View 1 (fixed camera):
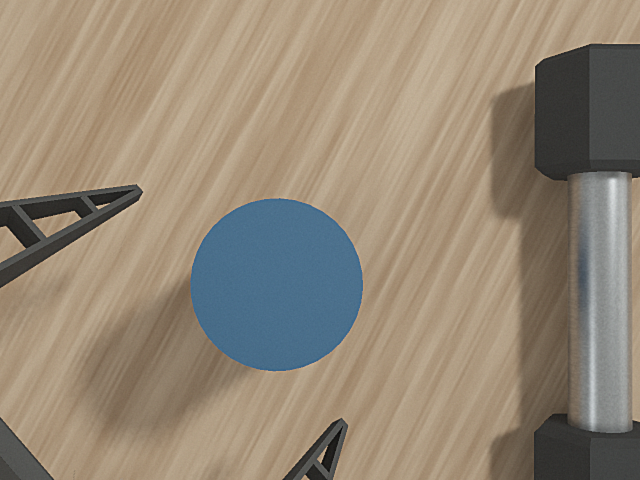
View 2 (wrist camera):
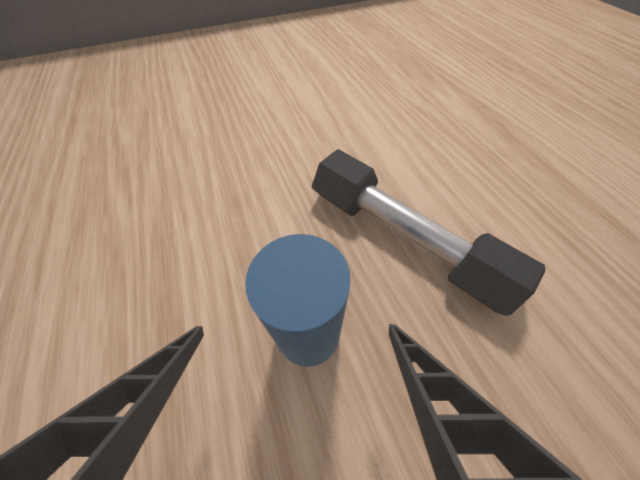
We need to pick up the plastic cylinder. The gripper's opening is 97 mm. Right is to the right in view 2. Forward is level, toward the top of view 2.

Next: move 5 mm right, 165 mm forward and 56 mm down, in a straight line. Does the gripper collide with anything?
Yes.

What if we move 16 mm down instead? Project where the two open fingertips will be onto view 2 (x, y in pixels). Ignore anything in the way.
(213, 338) and (382, 336)

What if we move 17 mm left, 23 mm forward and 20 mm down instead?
(196, 301) and (350, 299)
